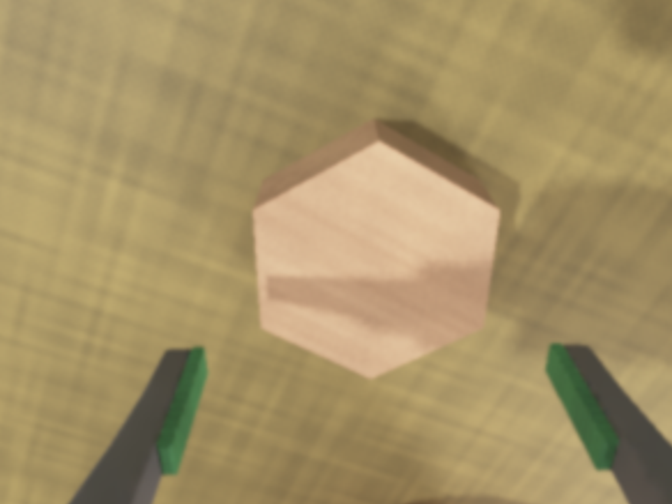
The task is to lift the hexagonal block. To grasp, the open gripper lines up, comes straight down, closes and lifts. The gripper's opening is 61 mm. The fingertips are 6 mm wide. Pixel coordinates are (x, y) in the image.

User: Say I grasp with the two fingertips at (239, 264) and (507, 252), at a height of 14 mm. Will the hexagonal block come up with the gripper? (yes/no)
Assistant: yes
